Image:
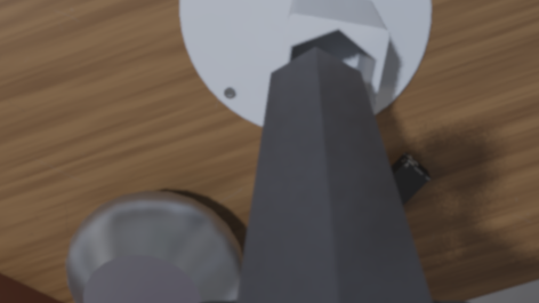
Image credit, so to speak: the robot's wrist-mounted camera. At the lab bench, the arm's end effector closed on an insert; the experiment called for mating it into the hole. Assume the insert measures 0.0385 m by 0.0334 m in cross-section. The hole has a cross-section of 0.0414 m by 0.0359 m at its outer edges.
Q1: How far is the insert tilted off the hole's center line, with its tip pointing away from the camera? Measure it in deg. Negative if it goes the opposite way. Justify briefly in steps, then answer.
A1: Tip at (316, 96)
50 mm back along its center line: (320, 153)
If it were straight, that would be at (316, 149)
The difference has a component of 4.1 px away from the camera
At about 3.07 px/mm, that's 4.1 / 3.07 = 1.3 mm
Its back end leans asin(1.3 / 50) = 1° that way, so its tip points toward the camera
Final answer: -1
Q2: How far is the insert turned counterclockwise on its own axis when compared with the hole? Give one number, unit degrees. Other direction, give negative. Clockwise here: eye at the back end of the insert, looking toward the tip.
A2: +10
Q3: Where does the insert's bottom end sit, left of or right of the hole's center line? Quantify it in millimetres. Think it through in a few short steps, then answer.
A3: Tip at (316, 96), hole at (330, 77)
Gap along the axis ≈ 29.8 mm
Pushed straight in, it lands at (316, 74)
Its miss has a component of 14.0 px left
Scale that way ≈ 2.36 px/mm
Offset = 14.0 / 2.36 = 5.9 mm
Final answer: Left, 5.9 mm
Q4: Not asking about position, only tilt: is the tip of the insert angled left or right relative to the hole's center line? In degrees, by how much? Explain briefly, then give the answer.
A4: Tip at (316, 96)
50 mm back along its center line: (320, 153)
If it were straight, that would be at (316, 149)
The difference has a component of 3.5 px right
At about 3.34 px/mm, that's 3.5 / 3.34 = 1.0 mm
Its back end leans asin(1.0 / 50) = 1° that way, so its tip points left
Final answer: Left, 1°
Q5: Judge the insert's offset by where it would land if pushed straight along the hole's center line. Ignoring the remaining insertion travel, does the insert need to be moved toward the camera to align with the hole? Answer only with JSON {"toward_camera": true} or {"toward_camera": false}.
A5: {"toward_camera": false}
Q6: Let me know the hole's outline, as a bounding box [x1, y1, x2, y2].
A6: [285, 32, 375, 121]
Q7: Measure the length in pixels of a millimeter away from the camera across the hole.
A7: 2.3
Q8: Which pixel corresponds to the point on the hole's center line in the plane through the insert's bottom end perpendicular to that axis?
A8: (332, 100)
